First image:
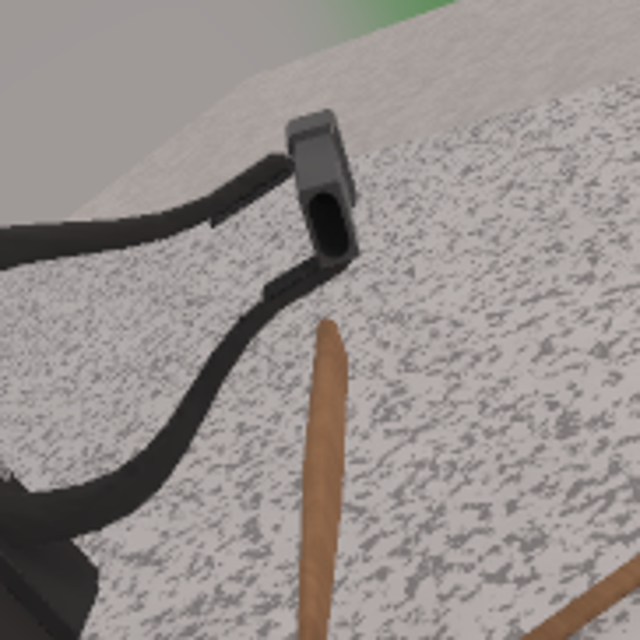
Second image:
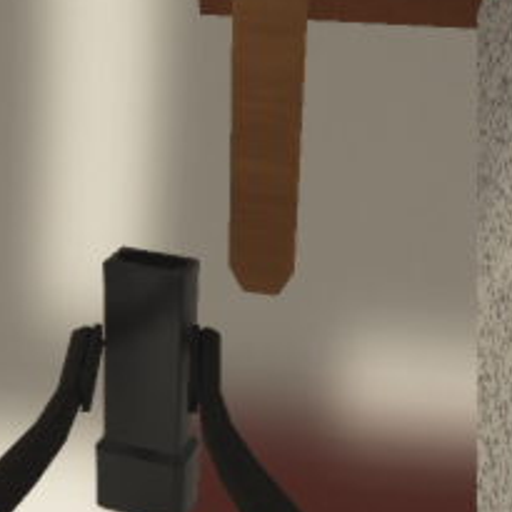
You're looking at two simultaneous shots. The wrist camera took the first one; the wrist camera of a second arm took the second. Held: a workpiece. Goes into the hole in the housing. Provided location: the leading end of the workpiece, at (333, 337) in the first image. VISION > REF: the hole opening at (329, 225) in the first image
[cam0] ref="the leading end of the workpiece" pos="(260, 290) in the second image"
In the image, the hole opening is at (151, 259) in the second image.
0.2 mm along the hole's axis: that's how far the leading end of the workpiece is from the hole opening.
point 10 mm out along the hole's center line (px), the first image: (331, 242)
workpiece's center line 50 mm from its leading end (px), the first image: (325, 447)
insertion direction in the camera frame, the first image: [-0.09, -0.55, 0.83]
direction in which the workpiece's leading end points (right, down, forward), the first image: [-0.02, -0.55, 0.84]
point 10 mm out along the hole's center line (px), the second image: (152, 204)
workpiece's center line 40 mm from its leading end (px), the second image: (268, 40)
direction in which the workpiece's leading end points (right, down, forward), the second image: [-0.01, 0.88, 0.47]
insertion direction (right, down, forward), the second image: [-0.05, 0.90, 0.42]
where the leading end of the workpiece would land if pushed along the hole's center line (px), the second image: (260, 291)
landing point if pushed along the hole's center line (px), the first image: (333, 336)
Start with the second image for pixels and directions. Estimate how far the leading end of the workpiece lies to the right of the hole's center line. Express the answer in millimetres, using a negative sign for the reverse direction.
+18.5
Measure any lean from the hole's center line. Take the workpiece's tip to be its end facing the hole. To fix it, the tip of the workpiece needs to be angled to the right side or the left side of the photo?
It needs to be angled to the left side.
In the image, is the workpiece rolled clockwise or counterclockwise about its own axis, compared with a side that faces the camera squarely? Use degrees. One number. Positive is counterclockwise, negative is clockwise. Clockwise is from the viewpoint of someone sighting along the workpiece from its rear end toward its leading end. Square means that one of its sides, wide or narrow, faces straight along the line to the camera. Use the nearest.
-14
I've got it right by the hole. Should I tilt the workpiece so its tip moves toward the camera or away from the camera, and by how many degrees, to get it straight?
Tip toward the camera, 3°
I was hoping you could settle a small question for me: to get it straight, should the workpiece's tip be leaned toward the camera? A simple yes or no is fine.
Yes
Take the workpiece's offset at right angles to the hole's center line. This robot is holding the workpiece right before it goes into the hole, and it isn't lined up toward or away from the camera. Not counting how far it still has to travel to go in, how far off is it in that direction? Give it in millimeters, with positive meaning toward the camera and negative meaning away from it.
+11.7 mm
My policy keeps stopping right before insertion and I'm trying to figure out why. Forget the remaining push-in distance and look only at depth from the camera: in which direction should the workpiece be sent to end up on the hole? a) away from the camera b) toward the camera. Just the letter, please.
a
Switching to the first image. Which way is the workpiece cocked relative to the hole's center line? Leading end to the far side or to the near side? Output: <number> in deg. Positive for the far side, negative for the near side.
+1
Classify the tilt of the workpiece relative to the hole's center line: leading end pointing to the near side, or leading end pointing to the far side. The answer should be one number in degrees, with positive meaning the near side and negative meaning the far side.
-1
